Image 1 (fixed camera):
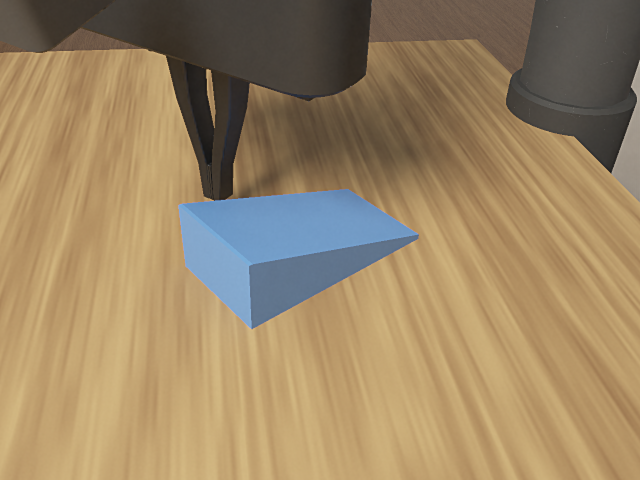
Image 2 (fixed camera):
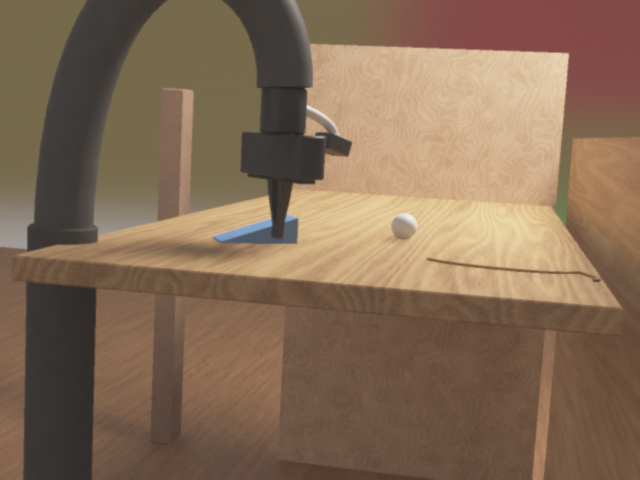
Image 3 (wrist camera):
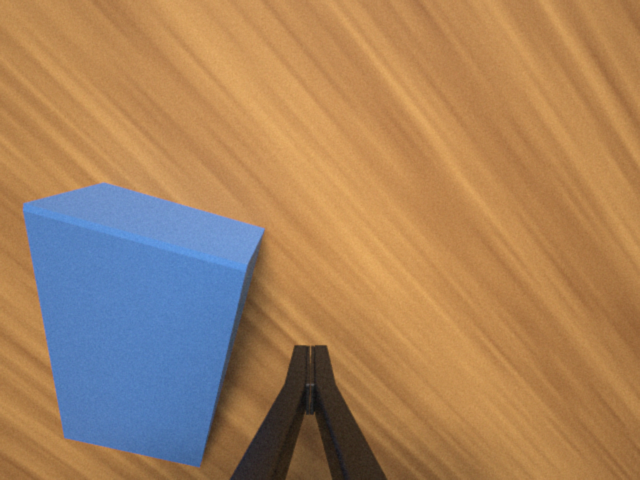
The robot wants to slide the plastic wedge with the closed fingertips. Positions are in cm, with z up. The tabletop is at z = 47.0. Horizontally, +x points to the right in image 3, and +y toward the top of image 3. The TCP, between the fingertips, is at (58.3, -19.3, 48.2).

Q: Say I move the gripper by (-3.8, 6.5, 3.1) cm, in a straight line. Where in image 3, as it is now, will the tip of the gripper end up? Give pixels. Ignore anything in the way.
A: (143, 195)

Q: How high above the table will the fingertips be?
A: 4.3 cm

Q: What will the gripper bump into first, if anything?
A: The plastic wedge

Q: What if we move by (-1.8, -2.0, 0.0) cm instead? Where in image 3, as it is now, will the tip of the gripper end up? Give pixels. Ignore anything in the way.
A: (264, 406)

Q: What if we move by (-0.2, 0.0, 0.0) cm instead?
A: (305, 358)

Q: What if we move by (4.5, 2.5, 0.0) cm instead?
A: (441, 295)
